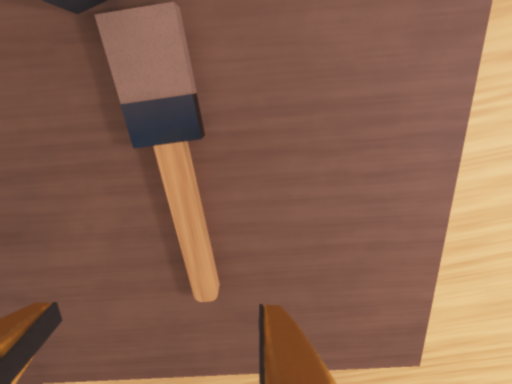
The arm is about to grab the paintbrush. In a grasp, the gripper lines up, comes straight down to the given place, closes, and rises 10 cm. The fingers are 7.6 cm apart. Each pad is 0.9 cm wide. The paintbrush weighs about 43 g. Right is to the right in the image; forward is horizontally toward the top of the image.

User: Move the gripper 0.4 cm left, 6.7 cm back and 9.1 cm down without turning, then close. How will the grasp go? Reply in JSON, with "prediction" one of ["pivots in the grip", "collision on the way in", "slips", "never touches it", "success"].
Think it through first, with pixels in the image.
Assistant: Open fingertips: (153, 289) and (252, 290)
Their height above the table: 0.6 cm
Way in: clear.
The fingers overlap it by 0.6 cm from their tips.
Width at the pads: 1.8 cm
Once gripped, the pads press on it head-on.
Weight: about 43 g
Center of mass: (172, 152), 10.9 cm horizontally from the middle of where it's gripped
The pads can hold that.
Answer: {"prediction": "success"}
